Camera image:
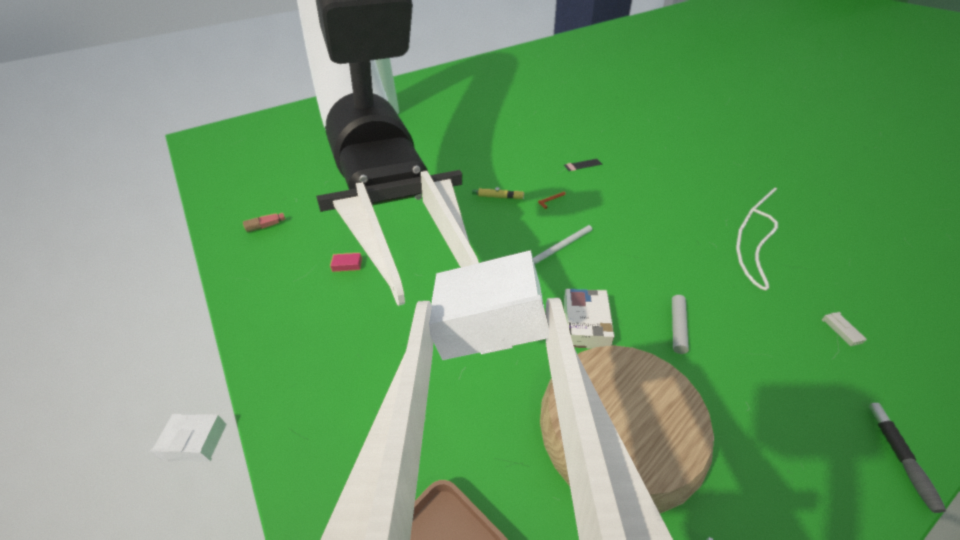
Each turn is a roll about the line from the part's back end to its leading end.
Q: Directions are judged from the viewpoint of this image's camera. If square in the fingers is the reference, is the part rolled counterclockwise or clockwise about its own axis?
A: counterclockwise
